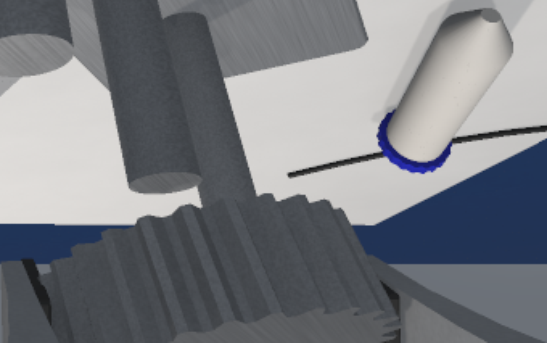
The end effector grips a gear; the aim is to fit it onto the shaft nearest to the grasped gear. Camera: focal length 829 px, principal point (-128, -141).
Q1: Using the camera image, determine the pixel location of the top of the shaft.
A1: (165, 183)
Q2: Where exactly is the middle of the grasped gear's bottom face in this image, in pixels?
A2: (187, 262)
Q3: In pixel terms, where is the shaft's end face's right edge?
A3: (202, 179)
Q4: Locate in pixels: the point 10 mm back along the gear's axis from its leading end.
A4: (213, 331)
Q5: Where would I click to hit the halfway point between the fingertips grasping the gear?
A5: (184, 293)
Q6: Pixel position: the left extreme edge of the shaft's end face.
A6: (128, 187)
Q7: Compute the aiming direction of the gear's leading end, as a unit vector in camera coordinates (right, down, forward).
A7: [-0.12, -0.70, 0.71]
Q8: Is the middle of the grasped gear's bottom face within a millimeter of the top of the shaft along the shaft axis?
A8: no
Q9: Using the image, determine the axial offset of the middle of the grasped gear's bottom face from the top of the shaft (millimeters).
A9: 12.2 mm
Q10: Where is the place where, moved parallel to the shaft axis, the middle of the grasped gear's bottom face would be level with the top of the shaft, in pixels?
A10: (169, 182)
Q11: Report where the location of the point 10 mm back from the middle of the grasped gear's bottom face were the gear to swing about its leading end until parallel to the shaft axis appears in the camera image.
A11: (204, 334)
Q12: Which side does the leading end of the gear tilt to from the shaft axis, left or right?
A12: left
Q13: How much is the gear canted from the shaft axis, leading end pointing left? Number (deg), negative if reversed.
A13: +8
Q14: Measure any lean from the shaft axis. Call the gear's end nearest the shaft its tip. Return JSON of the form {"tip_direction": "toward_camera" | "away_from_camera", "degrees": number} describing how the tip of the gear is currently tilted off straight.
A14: {"tip_direction": "away_from_camera", "degrees": 5}
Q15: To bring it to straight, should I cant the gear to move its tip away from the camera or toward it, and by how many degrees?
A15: Tip toward the camera, 5°
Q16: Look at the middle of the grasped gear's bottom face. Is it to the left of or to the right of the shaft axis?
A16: right
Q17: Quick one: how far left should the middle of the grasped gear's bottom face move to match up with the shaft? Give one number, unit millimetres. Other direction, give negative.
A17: +0.8
